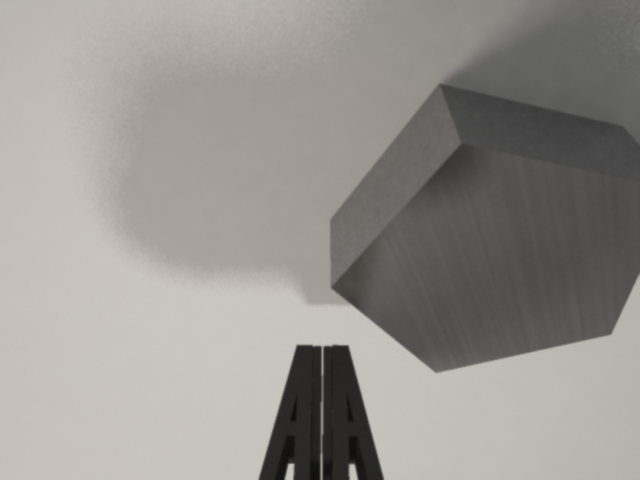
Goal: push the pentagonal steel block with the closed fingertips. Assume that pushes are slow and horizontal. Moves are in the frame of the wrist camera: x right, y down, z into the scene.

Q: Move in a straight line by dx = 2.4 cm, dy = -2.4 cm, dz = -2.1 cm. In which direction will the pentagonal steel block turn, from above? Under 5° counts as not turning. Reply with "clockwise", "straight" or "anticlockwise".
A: clockwise

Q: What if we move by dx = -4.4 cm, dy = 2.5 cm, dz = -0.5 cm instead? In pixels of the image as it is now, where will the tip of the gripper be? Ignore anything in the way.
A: [151, 457]

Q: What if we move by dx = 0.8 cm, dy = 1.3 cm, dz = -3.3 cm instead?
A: [363, 458]
